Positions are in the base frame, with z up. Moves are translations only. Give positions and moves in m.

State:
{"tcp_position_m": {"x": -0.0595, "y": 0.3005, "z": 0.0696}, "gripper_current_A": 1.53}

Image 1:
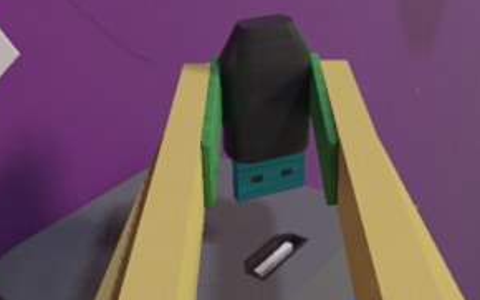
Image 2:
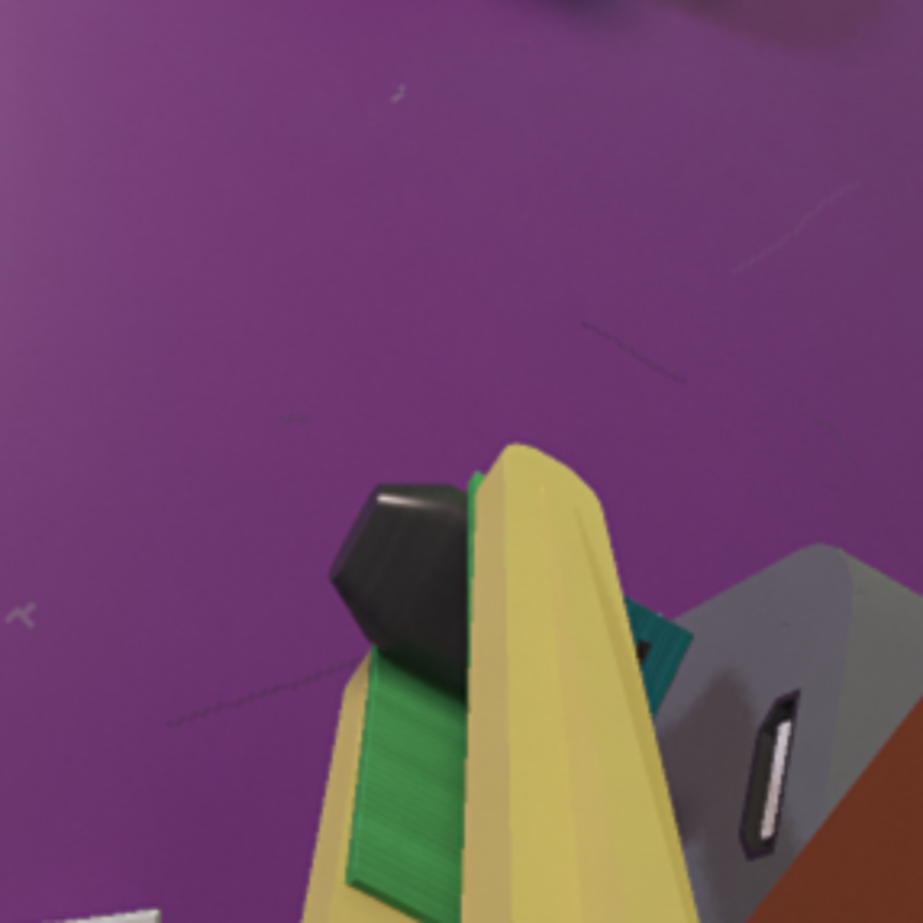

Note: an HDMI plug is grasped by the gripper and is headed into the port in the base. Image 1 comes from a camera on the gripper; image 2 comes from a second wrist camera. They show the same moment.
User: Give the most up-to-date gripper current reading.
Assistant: 1.53 A
